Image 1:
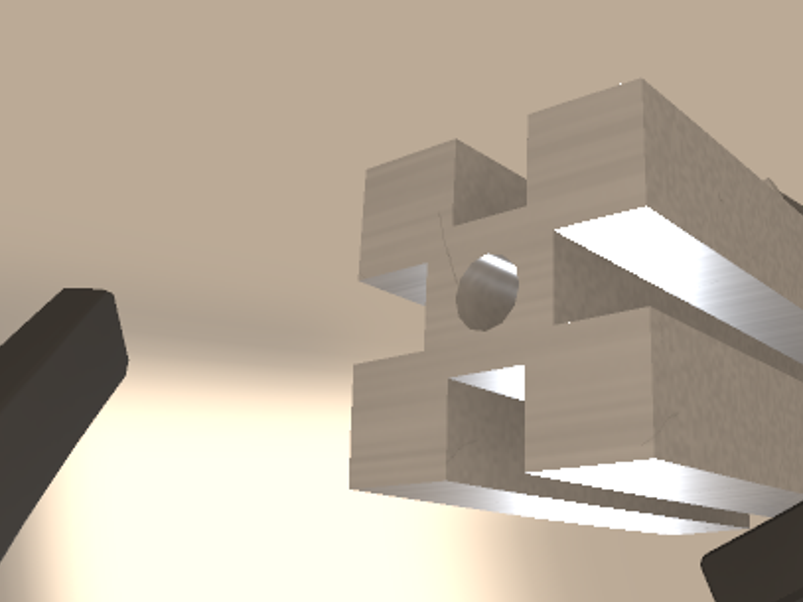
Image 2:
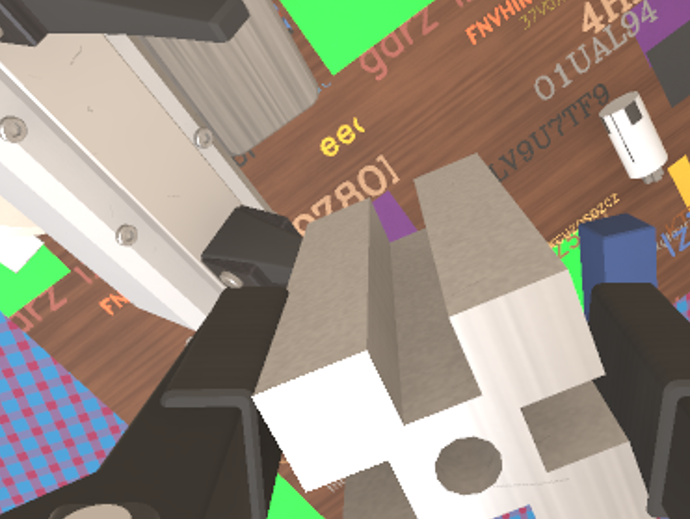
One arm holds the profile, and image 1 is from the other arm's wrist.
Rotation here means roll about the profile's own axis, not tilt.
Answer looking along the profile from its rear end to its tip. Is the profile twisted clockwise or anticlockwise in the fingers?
Anticlockwise
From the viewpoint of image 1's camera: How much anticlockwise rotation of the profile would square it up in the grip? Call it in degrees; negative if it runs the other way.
23
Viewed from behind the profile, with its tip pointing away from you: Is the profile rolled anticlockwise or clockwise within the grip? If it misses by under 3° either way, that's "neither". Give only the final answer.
Anticlockwise
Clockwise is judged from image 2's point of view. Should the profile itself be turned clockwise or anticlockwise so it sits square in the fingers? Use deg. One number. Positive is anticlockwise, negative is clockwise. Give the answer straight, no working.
-23
